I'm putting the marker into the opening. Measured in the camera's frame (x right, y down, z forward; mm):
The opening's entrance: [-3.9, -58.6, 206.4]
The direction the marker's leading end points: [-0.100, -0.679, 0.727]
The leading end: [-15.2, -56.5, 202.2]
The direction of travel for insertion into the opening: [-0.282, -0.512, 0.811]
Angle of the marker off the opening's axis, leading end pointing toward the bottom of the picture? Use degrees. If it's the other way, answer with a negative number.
-11

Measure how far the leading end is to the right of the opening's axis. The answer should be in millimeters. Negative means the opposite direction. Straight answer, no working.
-12.1

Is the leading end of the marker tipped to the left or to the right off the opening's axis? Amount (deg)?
10 degrees right
